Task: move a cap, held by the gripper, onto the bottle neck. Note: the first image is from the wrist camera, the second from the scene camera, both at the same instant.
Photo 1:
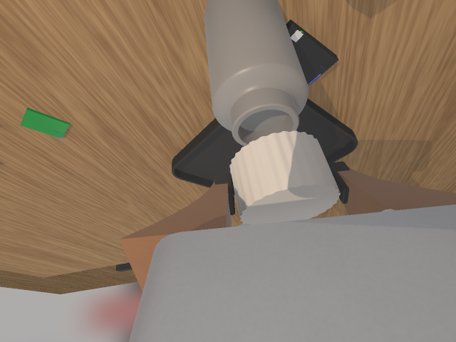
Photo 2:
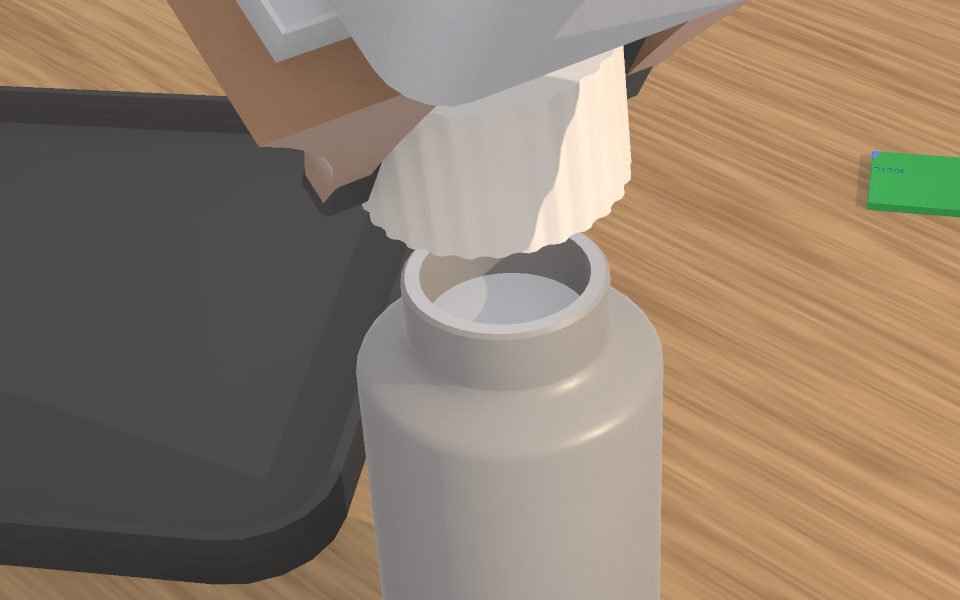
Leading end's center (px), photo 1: [274, 160]
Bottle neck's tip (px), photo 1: [265, 129]
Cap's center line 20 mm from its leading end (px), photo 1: [287, 202]
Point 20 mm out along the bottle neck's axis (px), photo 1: [273, 165]
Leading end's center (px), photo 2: [495, 175]
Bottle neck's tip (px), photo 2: [504, 271]
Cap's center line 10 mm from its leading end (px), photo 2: [487, 117]
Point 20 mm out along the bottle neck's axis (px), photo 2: [499, 159]
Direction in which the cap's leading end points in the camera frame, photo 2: [0.11, 0.77, 0.63]
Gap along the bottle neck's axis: 17.7 mm
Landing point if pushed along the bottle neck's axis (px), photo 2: [500, 273]
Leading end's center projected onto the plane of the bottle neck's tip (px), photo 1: [267, 129]
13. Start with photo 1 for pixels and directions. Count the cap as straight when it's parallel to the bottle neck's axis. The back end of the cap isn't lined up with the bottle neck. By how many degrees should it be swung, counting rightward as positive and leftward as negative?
-4°
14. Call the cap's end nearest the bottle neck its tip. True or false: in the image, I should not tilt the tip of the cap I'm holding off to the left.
True
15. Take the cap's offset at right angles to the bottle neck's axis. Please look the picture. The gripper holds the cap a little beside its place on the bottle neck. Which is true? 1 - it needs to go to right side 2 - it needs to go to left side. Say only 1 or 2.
2
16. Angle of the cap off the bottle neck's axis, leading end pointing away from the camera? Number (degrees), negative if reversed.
-1
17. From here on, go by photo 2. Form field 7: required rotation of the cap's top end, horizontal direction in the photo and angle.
Right, 4°
